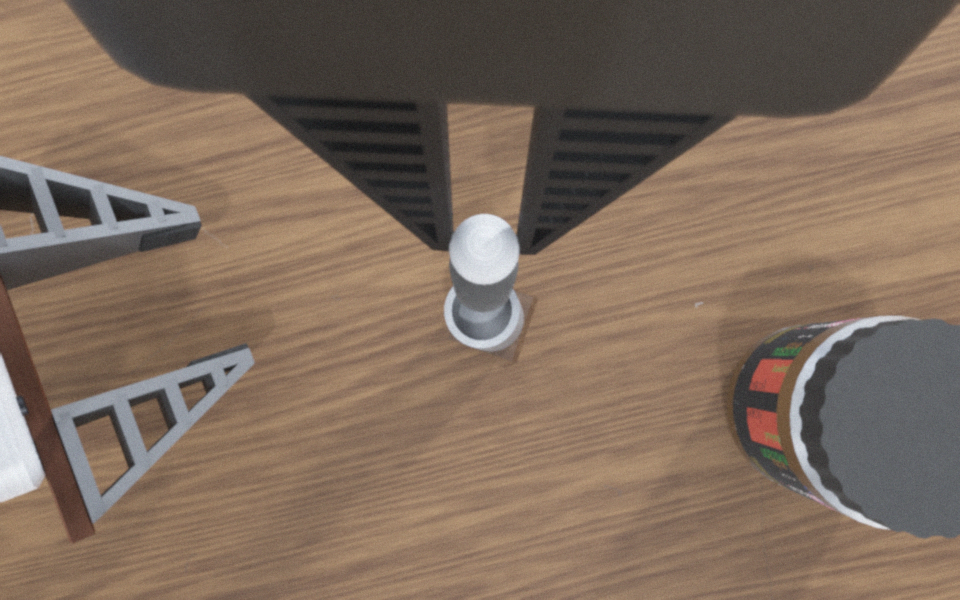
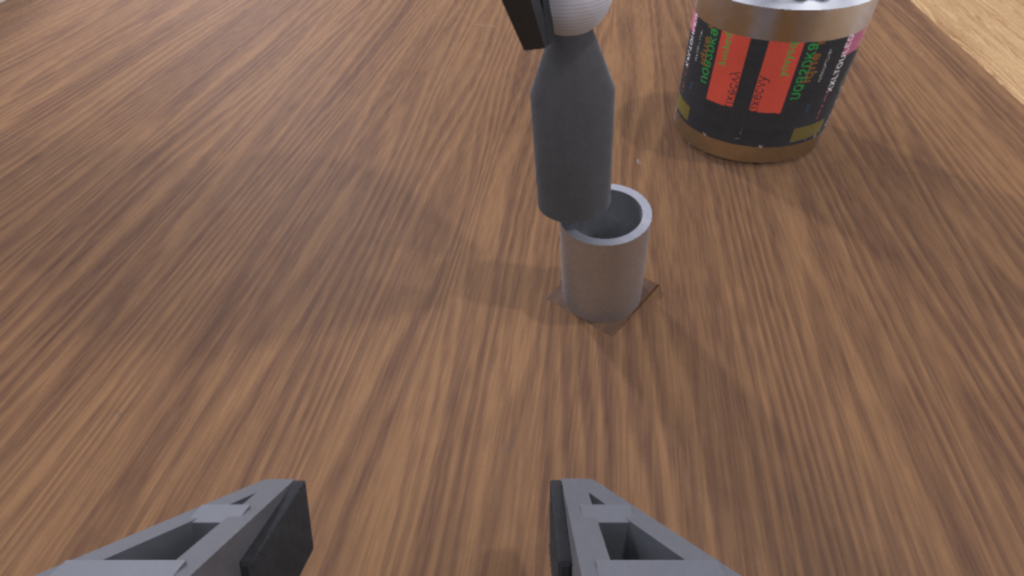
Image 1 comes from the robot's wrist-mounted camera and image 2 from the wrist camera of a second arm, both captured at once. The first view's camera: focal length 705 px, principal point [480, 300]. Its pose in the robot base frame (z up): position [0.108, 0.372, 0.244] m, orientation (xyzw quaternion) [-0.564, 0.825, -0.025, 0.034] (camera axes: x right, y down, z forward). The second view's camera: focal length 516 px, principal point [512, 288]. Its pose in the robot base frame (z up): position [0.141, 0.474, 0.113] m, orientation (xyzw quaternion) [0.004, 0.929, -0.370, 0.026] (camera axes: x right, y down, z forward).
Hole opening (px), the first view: [481, 310]
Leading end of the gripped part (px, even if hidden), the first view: [483, 282]
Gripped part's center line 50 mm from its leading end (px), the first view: [484, 248]
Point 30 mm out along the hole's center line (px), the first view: [470, 299]
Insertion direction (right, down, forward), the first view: [0.10, 0.11, 0.99]
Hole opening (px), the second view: [604, 212]
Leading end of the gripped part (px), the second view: [573, 202]
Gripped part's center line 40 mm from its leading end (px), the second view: [571, 35]
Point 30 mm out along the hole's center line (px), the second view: [609, 102]
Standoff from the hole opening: 1 mm
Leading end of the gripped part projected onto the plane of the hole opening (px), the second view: [573, 205]
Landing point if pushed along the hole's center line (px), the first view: [483, 283]

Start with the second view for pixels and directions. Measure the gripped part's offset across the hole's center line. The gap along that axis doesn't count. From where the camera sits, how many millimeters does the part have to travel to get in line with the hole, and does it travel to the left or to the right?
8 mm, to the right

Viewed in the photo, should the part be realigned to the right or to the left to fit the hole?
Right

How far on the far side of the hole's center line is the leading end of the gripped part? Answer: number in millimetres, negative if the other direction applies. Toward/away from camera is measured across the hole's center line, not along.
+3

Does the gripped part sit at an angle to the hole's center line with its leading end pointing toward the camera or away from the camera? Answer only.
Toward

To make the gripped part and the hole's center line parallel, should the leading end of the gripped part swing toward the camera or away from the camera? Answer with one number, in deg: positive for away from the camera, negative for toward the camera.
+6

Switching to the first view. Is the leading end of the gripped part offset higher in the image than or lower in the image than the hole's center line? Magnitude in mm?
Higher, 8 mm
